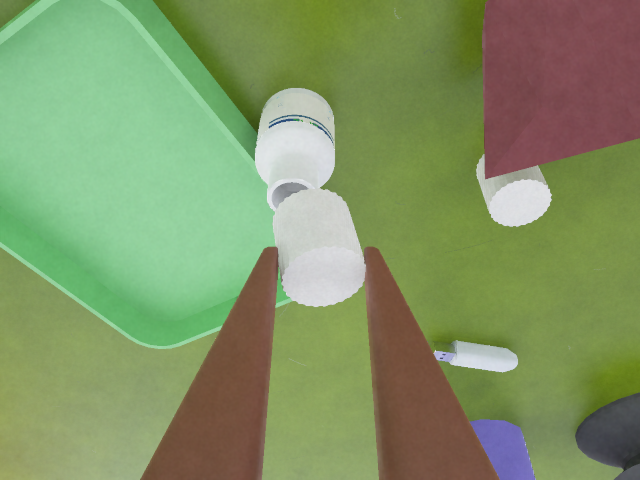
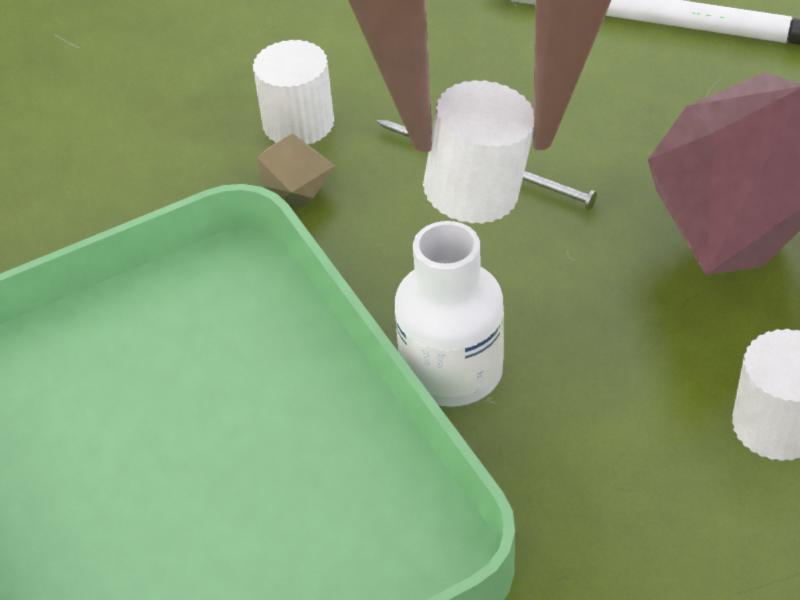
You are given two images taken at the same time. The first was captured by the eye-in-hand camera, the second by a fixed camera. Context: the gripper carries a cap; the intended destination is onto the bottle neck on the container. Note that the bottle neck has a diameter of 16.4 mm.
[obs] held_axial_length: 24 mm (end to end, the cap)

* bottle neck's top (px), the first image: (292, 199)
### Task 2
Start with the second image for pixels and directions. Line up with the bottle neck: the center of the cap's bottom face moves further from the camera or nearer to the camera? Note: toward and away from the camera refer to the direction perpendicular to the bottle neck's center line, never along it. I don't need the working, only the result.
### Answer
nearer
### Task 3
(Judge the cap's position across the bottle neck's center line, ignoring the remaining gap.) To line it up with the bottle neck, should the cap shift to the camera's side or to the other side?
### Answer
the camera's side
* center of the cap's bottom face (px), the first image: (311, 219)
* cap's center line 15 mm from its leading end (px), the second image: (480, 142)
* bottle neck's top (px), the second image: (446, 243)
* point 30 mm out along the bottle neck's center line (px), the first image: (288, 267)
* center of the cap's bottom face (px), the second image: (470, 189)
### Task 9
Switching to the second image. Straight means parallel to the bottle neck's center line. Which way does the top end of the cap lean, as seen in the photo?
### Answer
Right
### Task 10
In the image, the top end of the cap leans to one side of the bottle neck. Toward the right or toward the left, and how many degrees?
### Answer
Toward the right, 9°
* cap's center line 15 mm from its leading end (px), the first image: (319, 254)
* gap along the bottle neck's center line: 14.3 mm
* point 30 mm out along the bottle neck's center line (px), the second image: (442, 152)
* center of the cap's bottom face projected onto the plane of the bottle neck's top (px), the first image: (311, 189)
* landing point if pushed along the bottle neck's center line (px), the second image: (471, 231)
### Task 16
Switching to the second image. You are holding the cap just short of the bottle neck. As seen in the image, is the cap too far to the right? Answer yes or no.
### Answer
Yes
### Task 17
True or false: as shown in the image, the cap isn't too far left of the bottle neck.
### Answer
True
